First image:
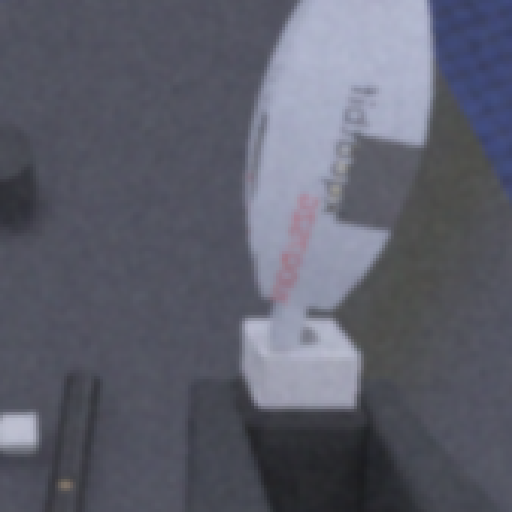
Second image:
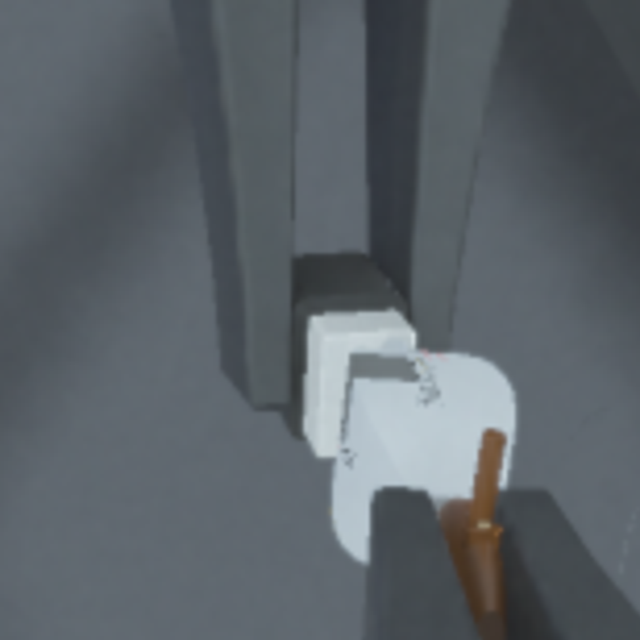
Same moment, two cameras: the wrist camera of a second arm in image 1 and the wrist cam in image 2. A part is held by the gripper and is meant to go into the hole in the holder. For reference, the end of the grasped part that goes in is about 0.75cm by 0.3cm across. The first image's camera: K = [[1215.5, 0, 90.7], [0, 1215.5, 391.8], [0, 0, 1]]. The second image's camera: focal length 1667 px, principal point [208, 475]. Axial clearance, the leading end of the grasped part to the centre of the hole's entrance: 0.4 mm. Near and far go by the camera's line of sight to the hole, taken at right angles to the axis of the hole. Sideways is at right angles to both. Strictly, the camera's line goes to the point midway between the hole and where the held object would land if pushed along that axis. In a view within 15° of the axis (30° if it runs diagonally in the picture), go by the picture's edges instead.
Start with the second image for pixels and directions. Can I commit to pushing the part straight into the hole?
Not yet. Swing the part's tail end 7 deg right and 8 deg away from the camera, pivoting on its tip. Twist it 4 deg counterclockwise, as seen from its tail end. Shift the part 4.0 mm left and 1.3 mm away from the camera. Then guide it straight in.

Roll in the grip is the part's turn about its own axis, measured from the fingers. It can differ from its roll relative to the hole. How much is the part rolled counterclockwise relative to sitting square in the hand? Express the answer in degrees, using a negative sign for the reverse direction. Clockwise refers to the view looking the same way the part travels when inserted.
-4
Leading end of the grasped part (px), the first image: [282, 338]
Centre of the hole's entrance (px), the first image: [299, 334]
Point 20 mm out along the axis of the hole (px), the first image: [308, 158]
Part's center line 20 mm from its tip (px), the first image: [325, 162]
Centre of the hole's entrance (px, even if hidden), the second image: [366, 395]
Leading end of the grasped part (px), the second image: [390, 368]
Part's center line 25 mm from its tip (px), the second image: [421, 462]
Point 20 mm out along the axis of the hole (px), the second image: [421, 475]
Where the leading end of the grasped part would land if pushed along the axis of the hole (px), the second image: [389, 367]
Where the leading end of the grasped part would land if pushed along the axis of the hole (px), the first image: [282, 342]

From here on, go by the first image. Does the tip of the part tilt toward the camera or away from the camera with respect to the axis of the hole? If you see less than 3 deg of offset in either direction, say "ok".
ok

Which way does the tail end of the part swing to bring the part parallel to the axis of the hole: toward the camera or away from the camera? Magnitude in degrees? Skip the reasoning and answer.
0 deg
